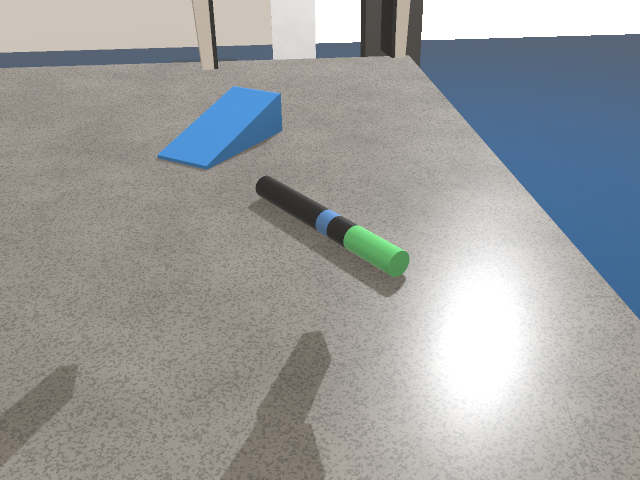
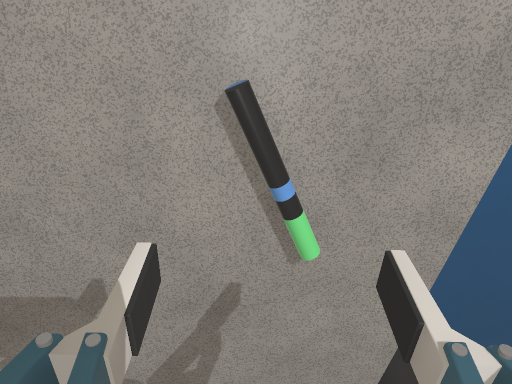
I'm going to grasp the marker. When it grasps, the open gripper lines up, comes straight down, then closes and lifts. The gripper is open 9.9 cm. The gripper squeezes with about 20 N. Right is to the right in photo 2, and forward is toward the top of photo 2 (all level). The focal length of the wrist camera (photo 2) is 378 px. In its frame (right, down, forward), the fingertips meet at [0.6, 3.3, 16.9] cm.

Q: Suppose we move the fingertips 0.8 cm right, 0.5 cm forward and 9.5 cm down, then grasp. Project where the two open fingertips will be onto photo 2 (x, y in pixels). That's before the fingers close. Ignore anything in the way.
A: [202, 160] and [352, 165]

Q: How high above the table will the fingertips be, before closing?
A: 1.3 cm

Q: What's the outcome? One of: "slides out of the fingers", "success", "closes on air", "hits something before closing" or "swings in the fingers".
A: slides out of the fingers

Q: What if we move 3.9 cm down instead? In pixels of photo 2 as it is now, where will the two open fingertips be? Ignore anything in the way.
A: [175, 213] and [360, 219]

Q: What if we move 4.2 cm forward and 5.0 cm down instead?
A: [170, 131] and [366, 137]

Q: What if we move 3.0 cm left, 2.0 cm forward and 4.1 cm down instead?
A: [113, 179] and [306, 185]

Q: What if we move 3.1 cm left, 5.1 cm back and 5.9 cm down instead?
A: [141, 261] and [293, 265]
